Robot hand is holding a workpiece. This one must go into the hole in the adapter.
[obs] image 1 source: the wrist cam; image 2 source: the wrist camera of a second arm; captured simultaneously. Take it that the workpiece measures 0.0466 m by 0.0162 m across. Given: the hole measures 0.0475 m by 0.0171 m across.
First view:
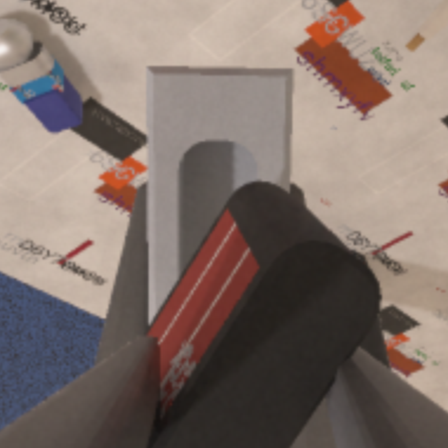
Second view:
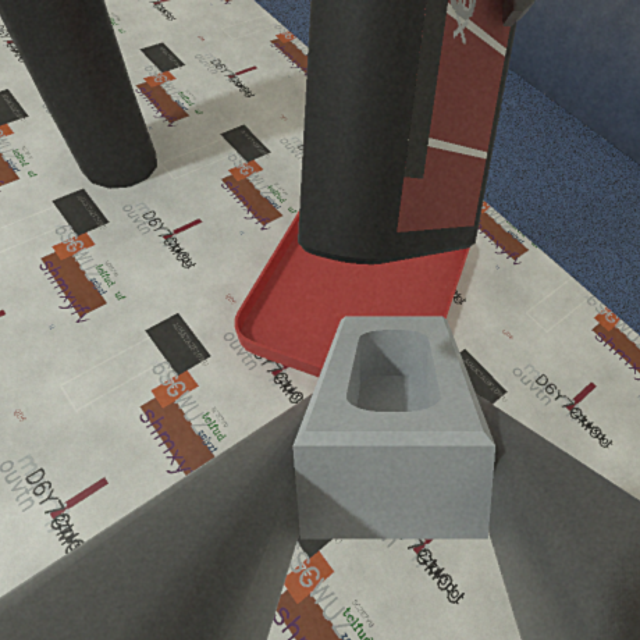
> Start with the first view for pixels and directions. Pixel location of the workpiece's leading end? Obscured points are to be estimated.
(217, 292)

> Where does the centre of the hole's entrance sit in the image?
(217, 250)

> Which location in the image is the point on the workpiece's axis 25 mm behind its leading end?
(232, 337)

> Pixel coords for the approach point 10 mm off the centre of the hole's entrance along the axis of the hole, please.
(215, 260)

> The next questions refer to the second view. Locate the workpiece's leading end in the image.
(398, 247)

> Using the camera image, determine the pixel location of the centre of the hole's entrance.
(393, 362)

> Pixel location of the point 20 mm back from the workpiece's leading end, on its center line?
(413, 132)

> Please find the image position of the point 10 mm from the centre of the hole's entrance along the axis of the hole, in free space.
(393, 316)

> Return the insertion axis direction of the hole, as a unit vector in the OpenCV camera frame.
[0.00, 0.94, 0.34]

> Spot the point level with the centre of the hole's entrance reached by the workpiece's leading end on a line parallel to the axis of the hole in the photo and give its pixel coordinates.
(398, 367)

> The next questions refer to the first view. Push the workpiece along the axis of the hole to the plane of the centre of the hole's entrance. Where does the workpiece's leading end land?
(221, 264)

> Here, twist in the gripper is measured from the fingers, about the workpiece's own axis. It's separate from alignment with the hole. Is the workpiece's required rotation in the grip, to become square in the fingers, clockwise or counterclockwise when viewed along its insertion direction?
Counterclockwise

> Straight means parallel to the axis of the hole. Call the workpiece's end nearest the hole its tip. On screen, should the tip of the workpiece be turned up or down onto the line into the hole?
down

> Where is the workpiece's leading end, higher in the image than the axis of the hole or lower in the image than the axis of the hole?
Lower

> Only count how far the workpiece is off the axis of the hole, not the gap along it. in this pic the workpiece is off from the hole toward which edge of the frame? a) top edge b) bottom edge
b

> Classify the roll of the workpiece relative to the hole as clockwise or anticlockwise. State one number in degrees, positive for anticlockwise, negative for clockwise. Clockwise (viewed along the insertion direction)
-32
